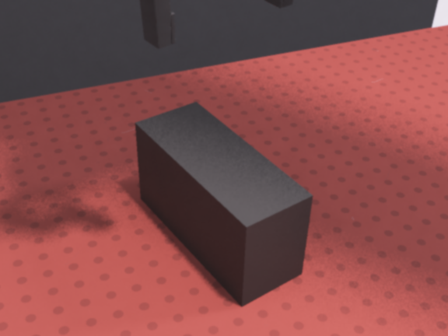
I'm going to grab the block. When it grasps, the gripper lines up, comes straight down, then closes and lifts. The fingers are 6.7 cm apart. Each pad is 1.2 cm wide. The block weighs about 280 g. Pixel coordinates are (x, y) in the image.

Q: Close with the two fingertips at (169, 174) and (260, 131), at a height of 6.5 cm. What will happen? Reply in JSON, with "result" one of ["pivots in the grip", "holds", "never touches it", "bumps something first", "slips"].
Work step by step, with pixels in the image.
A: Way in: clear.
Between the pads: nothing. They close 0.4 cm short of it.
Answer: {"result": "never touches it"}
